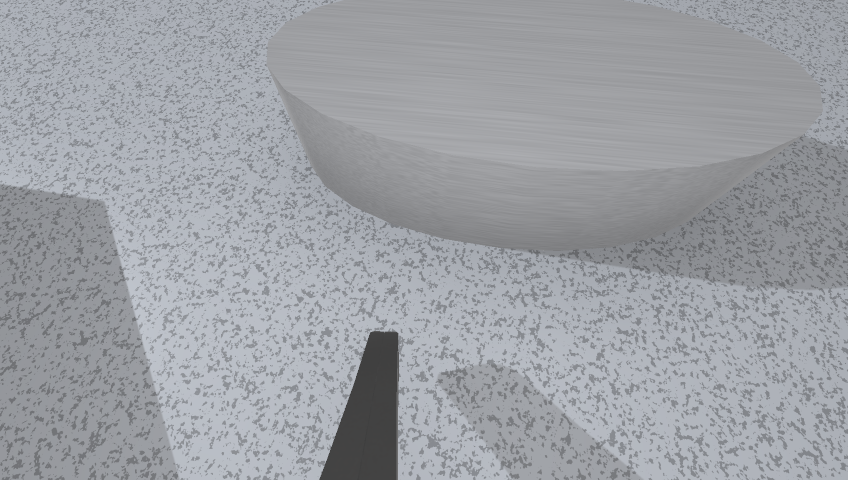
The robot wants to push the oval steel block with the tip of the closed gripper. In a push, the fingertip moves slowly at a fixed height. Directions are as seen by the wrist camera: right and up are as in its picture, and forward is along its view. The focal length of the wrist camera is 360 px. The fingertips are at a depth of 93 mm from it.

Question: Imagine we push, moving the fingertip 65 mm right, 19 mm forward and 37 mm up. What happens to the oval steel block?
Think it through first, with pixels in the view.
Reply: The push goes from (385, 344) to (602, 207).
In the view, it goes mostly right.
The center of mass is at (515, 122). Projected to the push's height, it's at (509, 139).
The push's line passes below the center of mass.
Pushing right, below the center of mass, turns it counterclockwise.
Answer: It slides, and turns counterclockwise by about 10° (seen from above).
